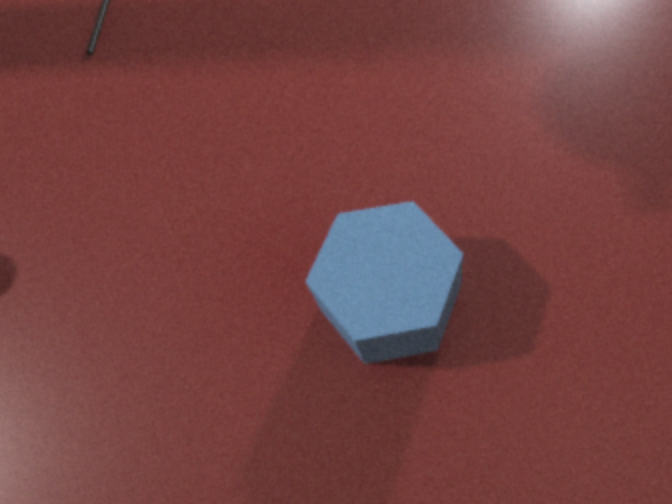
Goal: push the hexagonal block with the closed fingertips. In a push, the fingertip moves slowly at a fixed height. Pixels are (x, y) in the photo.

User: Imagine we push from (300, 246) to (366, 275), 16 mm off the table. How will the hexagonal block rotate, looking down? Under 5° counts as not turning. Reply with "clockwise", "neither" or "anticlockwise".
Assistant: neither
